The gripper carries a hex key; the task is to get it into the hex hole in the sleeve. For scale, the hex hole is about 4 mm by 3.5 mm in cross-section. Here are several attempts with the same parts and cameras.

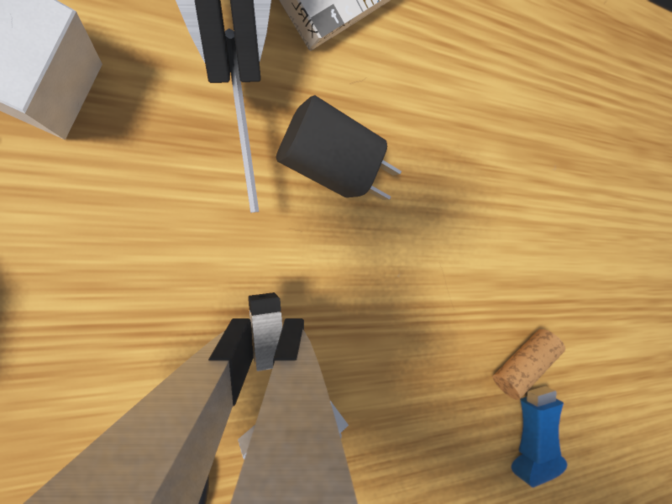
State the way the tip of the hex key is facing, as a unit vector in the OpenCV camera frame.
[0.12, 0.99, 0.11]

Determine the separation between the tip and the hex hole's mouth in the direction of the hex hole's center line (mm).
29

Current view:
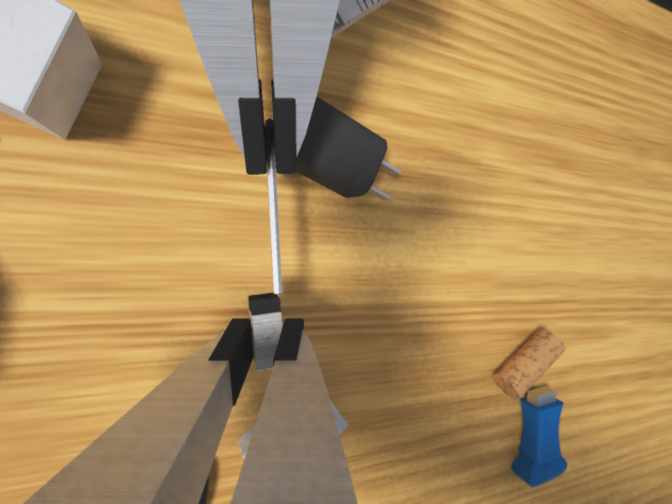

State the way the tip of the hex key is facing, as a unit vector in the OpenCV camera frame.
[0.04, 1.00, 0.06]

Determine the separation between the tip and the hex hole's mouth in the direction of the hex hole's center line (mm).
0

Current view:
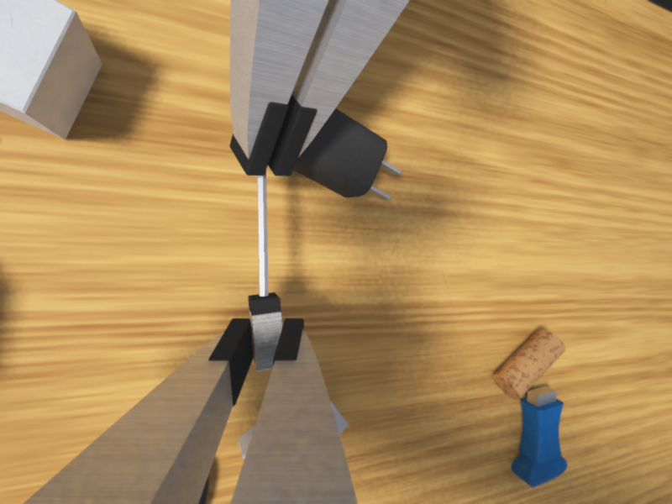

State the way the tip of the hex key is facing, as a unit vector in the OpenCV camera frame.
[0.01, 1.00, 0.04]

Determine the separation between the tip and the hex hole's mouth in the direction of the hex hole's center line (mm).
0

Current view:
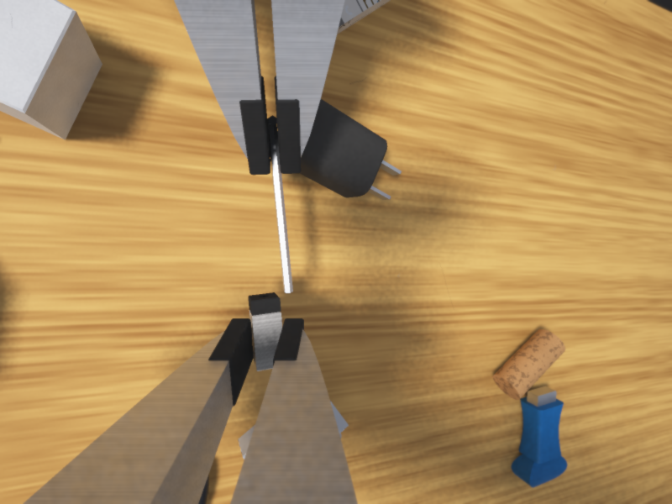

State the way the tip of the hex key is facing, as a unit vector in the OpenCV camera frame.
[0.08, 0.99, 0.13]

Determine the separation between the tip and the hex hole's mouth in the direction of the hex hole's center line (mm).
0

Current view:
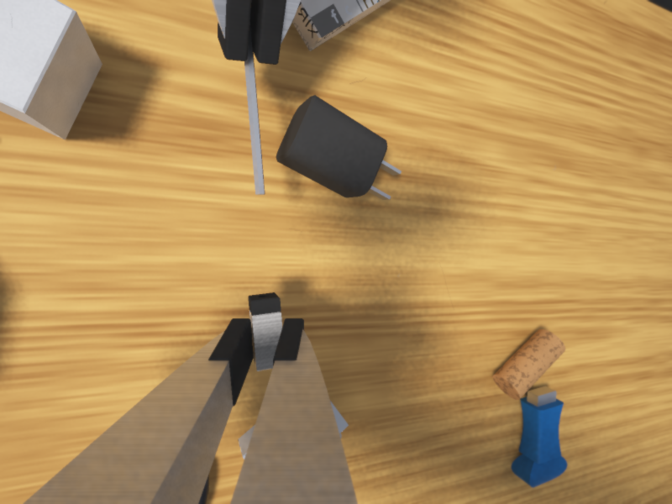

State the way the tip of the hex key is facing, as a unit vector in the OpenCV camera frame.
[0.07, 0.99, 0.09]

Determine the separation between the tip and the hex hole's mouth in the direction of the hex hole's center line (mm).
34

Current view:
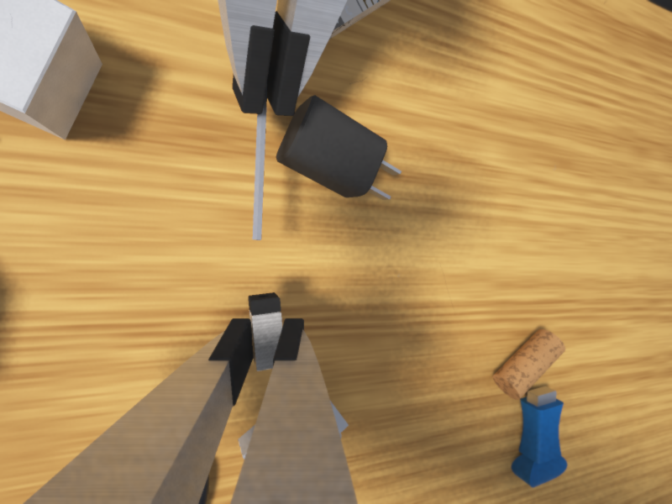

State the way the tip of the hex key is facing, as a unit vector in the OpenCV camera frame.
[-0.05, 1.00, 0.06]

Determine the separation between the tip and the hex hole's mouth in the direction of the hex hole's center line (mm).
19

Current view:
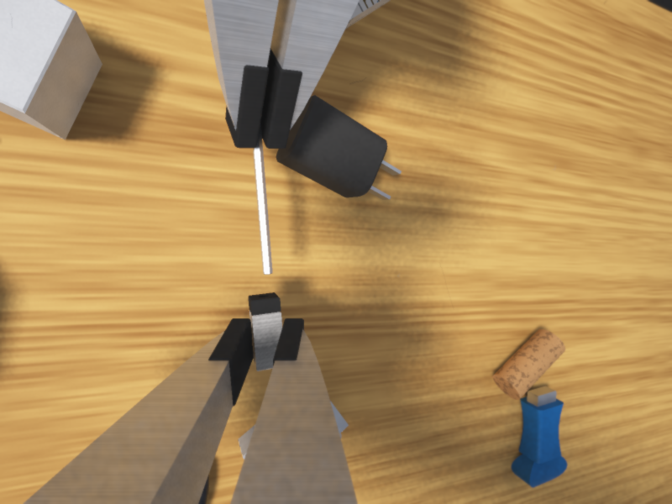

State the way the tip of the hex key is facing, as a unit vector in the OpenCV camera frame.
[0.06, 0.99, 0.12]

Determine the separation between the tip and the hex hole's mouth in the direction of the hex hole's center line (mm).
8

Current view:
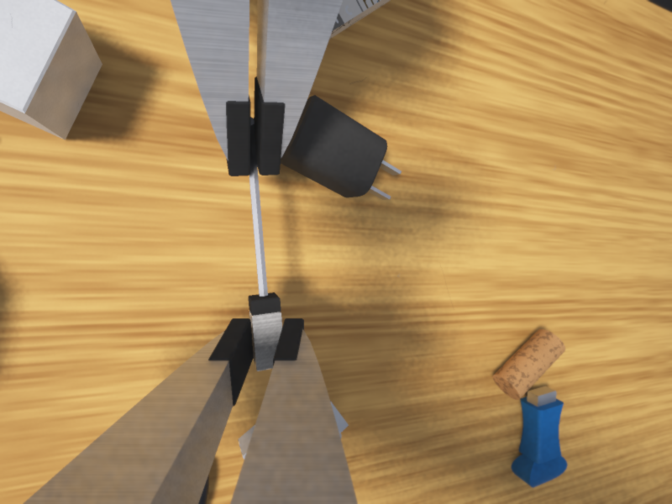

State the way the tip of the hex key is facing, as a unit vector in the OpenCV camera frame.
[0.06, 0.99, 0.10]

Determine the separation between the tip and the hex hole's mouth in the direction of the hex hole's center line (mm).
0
